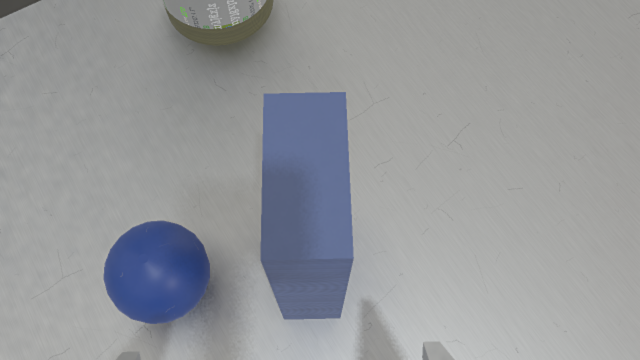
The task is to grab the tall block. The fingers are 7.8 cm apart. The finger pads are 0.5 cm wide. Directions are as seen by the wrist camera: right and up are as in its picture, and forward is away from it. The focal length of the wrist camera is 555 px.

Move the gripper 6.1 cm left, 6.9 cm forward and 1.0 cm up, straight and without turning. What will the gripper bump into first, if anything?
The tall block

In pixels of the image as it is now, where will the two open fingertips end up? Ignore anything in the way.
(43, 279) and (239, 272)

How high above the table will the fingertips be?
4.6 cm
